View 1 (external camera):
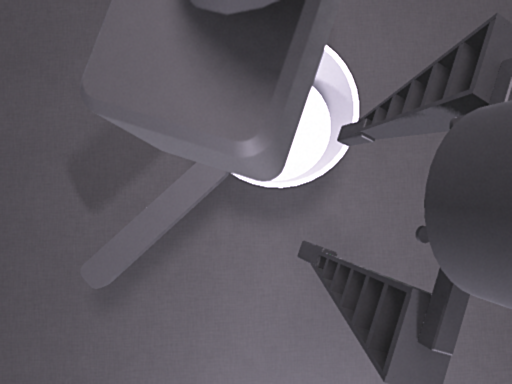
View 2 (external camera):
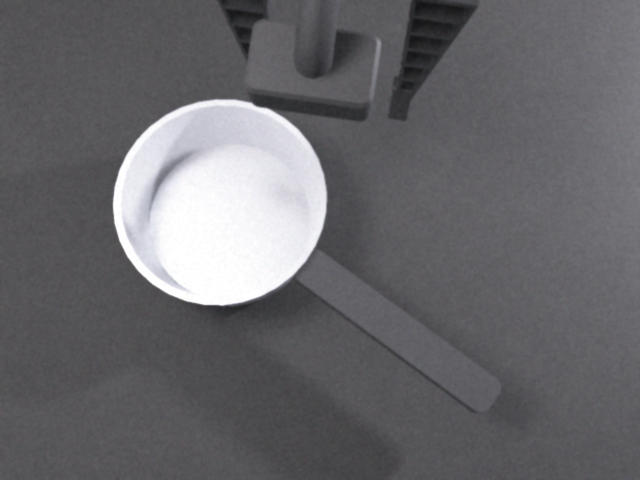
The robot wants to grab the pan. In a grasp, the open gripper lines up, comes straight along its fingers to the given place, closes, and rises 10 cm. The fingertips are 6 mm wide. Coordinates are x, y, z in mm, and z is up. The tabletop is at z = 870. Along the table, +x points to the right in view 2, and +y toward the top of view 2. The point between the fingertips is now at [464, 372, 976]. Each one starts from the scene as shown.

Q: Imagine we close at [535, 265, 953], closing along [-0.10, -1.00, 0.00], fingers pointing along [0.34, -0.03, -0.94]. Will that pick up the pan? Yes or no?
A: No

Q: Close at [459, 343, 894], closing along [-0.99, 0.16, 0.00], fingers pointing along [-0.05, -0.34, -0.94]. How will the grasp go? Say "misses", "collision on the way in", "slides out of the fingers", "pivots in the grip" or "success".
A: pivots in the grip

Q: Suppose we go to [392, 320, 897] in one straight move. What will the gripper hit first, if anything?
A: The pan

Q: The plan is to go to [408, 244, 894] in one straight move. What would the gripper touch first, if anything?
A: The pan

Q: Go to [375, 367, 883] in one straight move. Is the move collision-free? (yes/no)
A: no
